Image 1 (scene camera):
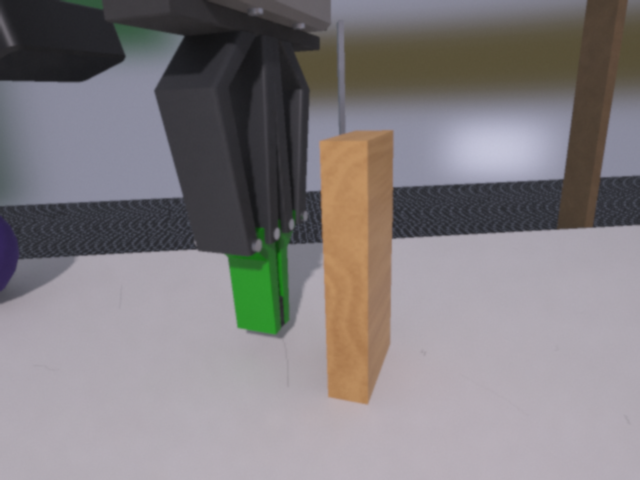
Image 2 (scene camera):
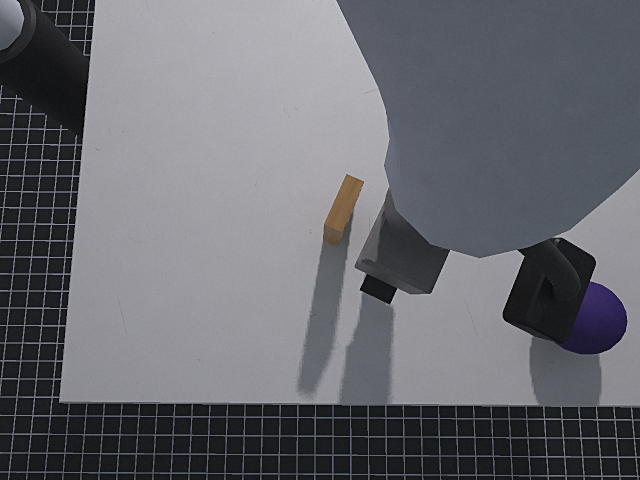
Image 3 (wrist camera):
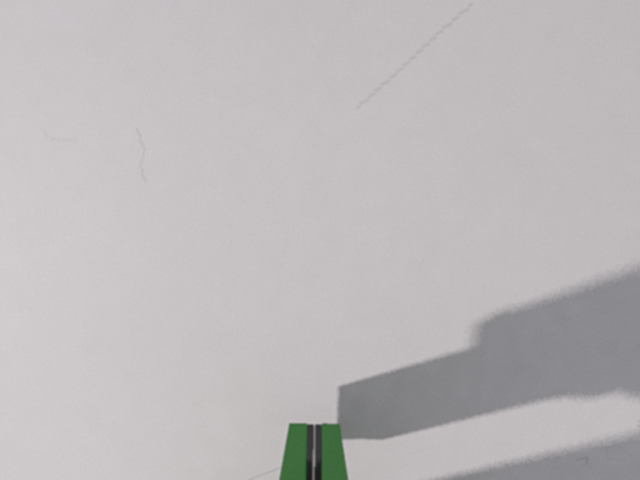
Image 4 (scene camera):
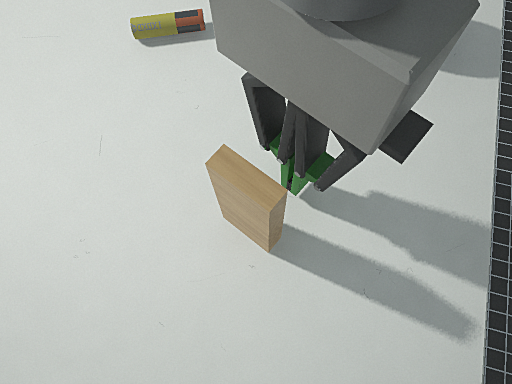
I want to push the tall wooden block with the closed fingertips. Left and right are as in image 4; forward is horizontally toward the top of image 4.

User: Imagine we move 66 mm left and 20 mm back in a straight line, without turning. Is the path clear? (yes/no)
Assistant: no
